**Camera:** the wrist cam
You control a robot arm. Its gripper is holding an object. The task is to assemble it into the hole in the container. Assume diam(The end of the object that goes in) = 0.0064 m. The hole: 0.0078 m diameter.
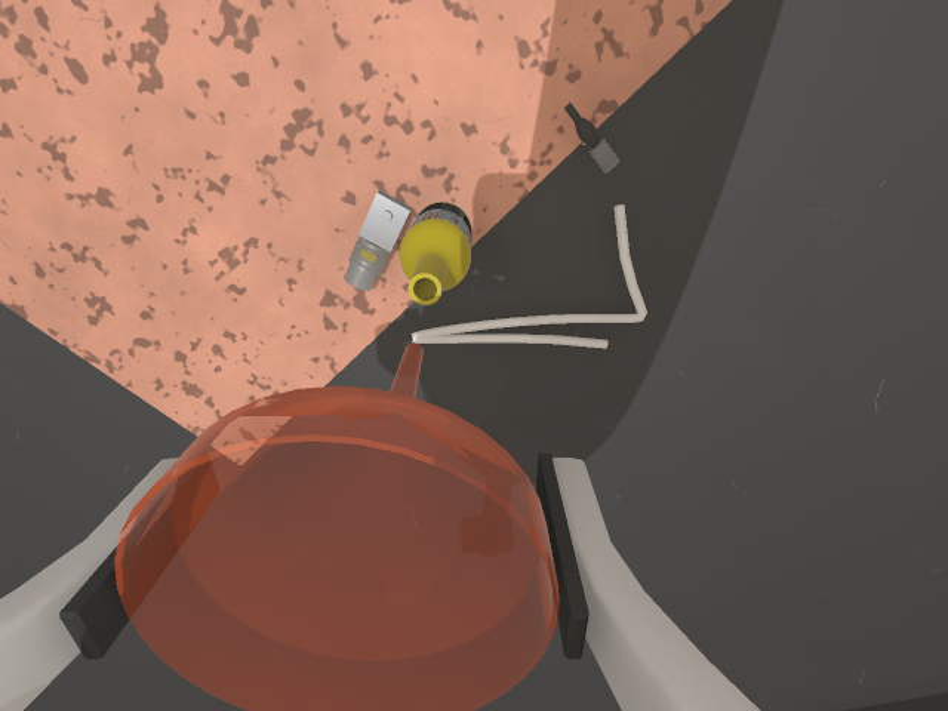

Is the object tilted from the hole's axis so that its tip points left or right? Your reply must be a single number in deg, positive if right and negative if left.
0

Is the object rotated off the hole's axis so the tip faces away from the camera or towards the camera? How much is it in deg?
0°

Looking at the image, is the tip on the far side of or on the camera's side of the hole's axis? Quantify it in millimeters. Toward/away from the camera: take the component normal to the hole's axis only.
9 mm to the far side

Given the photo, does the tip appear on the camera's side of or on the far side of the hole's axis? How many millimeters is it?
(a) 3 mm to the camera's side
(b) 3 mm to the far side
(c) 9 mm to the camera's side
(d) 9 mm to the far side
d

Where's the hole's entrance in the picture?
(425, 289)

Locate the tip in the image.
(414, 350)

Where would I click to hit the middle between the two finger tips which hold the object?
(376, 471)

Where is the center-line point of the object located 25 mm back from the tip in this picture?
(402, 395)

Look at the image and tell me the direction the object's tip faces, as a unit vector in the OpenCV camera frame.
[0.00, -0.43, 0.90]

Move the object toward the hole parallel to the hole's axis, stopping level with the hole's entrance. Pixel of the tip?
(423, 316)

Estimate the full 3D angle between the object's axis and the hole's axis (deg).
0

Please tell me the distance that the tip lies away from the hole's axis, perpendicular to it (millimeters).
10
